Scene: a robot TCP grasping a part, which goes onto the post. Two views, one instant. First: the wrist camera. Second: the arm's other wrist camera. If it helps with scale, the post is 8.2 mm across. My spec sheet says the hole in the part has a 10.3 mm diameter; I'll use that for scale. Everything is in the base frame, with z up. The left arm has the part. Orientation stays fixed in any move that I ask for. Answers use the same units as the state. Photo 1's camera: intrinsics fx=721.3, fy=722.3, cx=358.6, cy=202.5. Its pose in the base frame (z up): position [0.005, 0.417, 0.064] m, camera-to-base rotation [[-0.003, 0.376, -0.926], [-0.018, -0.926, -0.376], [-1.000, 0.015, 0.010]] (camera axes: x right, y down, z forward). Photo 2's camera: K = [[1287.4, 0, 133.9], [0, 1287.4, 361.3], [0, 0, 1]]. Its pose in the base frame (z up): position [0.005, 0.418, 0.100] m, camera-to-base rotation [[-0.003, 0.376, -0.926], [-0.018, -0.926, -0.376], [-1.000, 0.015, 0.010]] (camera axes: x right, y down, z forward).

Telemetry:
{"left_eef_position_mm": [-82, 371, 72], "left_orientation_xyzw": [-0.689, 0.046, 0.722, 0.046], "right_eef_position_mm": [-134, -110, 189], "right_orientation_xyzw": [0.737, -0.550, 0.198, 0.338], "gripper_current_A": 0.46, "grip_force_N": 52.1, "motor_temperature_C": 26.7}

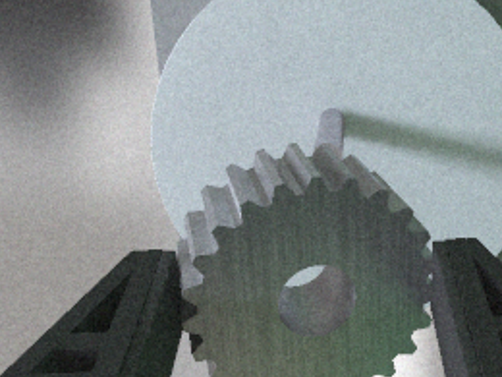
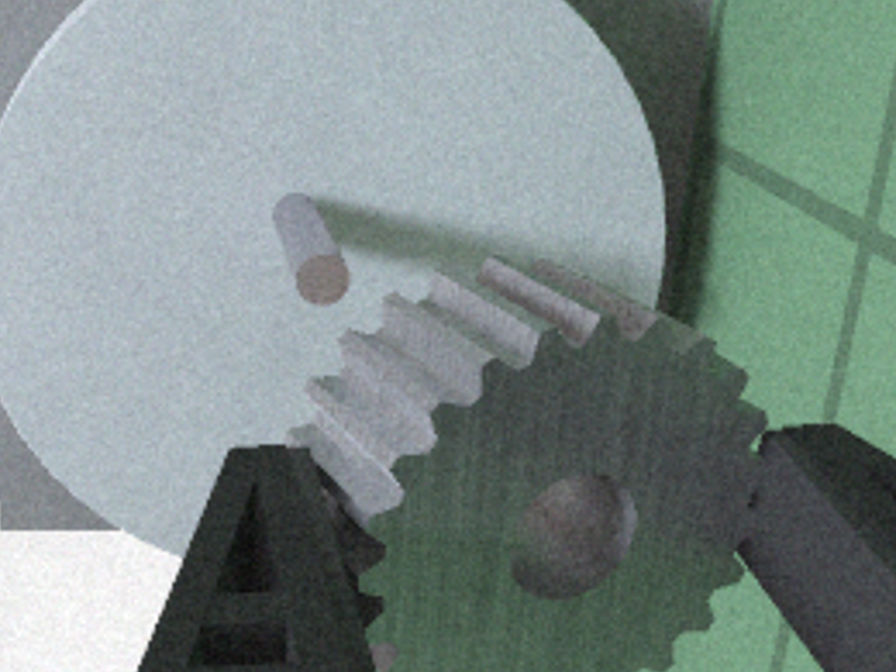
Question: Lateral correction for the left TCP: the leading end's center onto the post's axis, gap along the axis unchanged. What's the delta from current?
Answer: [0, -15, 0]
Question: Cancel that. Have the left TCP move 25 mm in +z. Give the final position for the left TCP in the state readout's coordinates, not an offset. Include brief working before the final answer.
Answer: Now at [-82, 371, 72]
Move by [0, 0, 25]
x: -82 + 0 = -82
y: 371 + 0 = 371
z: 72 + 25 = 97
=> [-82, 371, 97]
